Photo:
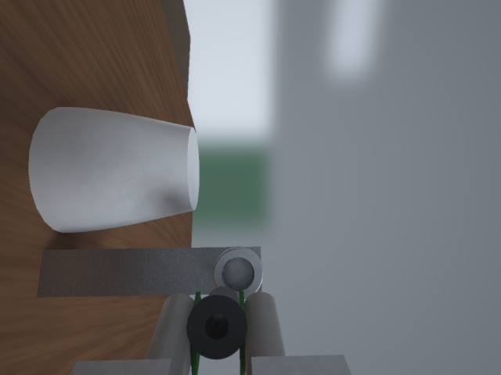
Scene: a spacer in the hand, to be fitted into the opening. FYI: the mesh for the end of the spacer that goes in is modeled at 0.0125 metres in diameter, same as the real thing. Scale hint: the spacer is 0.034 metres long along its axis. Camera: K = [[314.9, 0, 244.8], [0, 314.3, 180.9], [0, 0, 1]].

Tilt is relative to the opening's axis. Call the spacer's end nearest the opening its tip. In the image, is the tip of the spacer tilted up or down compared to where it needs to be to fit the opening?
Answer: up
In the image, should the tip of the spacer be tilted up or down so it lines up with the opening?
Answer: down
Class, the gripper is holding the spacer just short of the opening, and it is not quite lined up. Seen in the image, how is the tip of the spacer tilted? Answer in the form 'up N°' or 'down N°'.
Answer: up 3°
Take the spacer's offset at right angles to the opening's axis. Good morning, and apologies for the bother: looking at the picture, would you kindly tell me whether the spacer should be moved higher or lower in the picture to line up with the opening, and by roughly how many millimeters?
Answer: Higher, by 9.5 mm
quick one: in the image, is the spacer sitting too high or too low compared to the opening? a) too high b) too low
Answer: b
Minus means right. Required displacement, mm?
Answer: -5.7 mm
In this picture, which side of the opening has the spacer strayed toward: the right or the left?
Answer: It has strayed toward the left.
